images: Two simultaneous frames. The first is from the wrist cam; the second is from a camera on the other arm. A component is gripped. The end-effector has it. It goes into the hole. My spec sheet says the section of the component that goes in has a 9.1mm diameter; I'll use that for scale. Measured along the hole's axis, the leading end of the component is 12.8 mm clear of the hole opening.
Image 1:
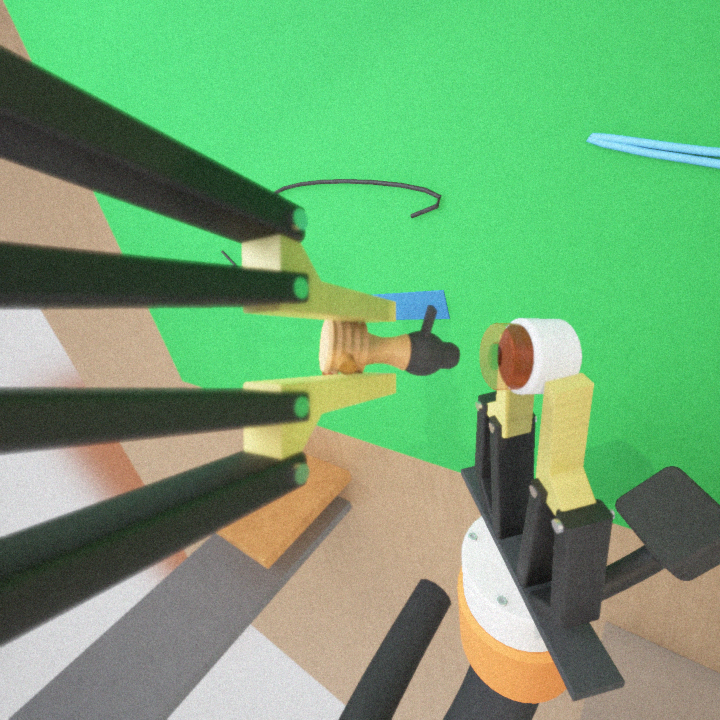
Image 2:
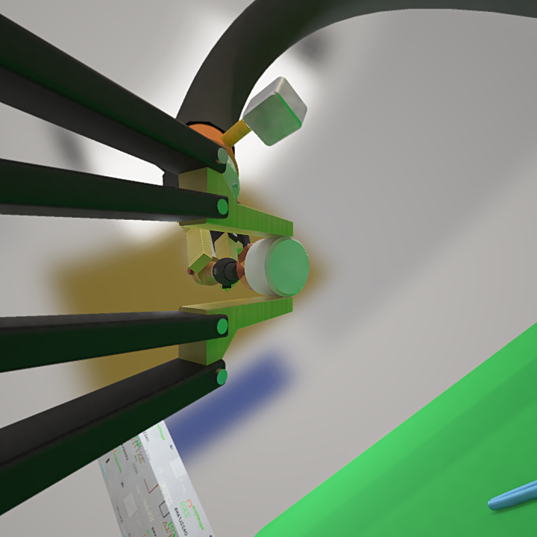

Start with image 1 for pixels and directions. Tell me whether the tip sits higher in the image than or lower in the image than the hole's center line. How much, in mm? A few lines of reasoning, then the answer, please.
Tip at (455, 356), hole at (494, 356)
Gap along the axis ≈ 12.8 mm
Pushed straight in, it lands at (490, 355)
Its miss has a component of 0.6 px toward the top of the picture
Scale that way ≈ 2.97 px/mm
Offset = 0.6 / 2.97 = 0.2 mm
Answer: 0.2 mm higher

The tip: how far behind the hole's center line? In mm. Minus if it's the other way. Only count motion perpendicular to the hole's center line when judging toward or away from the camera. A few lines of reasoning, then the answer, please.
Image 1: tip at (455, 356), hole at (494, 356)
Image 2: tip at (238, 271), hole at (255, 266)
Let g be the gap along the axis, d the offset away from image 1's camera, and s the offset downward in image 1
s ≈ -0.2 mm
In image 1 it looks 12.6 mm out along the axis: 0.87 g + 0.49 d = 12.6
In image 2 it looks 2.6 mm across the axis (down is positive): 0.85 d - 0.52 s = 2.6
Solving: g = 12.8 mm, d = 2.9 mm
Answer: +2.9
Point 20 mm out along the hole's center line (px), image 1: (438, 356)
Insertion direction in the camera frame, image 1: [0.98, -0.01, 0.20]
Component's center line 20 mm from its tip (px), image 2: (220, 271)
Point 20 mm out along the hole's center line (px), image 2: (232, 266)
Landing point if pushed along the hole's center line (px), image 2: (253, 272)
